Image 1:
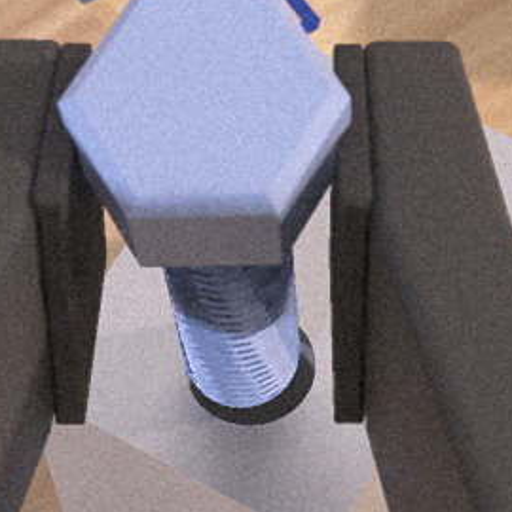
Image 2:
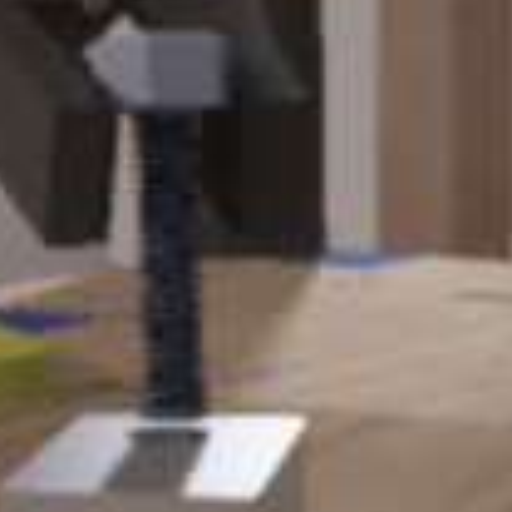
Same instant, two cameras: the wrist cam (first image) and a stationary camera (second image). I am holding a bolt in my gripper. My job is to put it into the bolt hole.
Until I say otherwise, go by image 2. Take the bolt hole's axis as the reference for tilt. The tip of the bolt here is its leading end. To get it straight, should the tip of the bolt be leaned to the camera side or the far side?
Lean it 7.1° to the far side.
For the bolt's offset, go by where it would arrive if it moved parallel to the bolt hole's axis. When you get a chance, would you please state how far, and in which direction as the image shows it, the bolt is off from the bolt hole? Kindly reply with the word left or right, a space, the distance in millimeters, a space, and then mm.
right 0.8 mm
